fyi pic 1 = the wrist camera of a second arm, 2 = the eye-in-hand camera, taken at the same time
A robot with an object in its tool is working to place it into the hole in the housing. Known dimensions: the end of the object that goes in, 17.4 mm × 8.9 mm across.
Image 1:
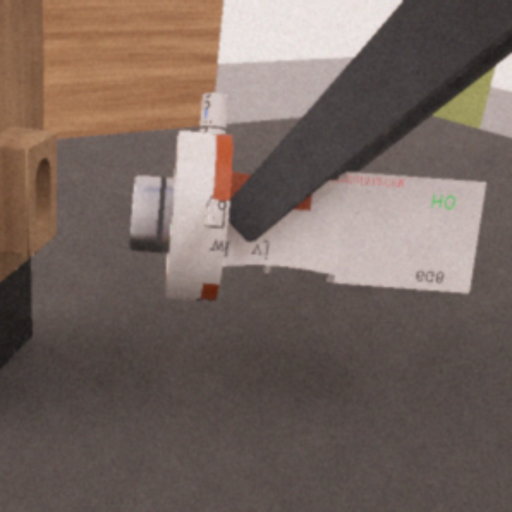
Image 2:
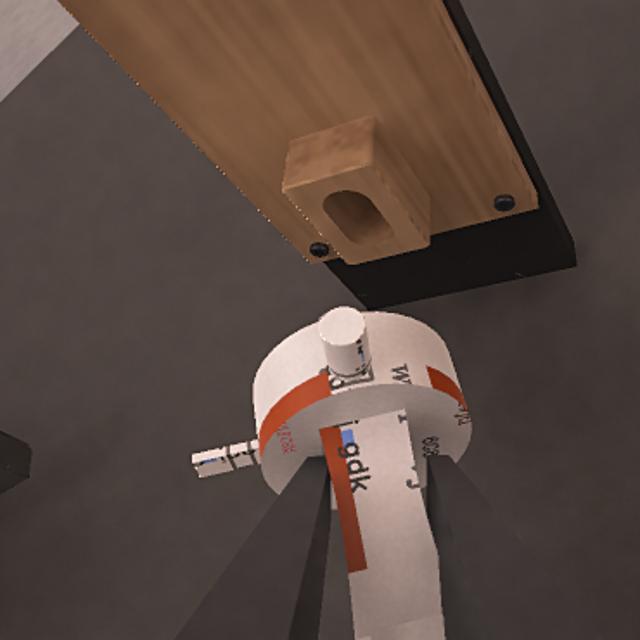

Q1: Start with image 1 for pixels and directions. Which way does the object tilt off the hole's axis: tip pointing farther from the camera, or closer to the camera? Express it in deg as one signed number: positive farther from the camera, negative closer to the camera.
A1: -15

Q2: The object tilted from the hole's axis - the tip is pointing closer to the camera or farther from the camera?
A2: Closer

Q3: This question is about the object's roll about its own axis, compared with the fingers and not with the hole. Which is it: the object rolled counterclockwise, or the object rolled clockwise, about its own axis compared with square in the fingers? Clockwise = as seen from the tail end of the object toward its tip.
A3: Counterclockwise

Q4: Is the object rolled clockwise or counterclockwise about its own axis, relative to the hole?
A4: Clockwise

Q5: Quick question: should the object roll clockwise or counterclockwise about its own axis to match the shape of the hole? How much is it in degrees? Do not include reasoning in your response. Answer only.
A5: 22° counterclockwise

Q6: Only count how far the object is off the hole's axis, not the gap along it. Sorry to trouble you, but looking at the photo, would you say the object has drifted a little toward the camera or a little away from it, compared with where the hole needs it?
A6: toward

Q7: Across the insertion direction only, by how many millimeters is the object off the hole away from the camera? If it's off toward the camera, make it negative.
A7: -1.4 mm

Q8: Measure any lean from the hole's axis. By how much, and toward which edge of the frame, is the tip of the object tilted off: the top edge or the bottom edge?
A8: 4° toward the bottom edge

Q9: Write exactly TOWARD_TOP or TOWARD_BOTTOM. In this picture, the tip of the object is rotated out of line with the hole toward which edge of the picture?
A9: TOWARD_BOTTOM
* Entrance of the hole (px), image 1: (43, 194)
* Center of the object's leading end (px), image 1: (132, 213)
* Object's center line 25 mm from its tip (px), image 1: (237, 221)
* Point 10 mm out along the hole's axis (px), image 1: (81, 200)
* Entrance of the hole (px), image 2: (358, 219)
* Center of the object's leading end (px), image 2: (343, 337)
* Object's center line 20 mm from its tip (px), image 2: (367, 445)
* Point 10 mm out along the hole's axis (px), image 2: (355, 264)
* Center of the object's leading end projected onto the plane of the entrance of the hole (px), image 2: (352, 224)
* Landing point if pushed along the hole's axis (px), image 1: (40, 199)

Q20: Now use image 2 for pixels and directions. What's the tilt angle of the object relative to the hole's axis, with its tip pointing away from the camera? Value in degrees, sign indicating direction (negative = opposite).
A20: 7
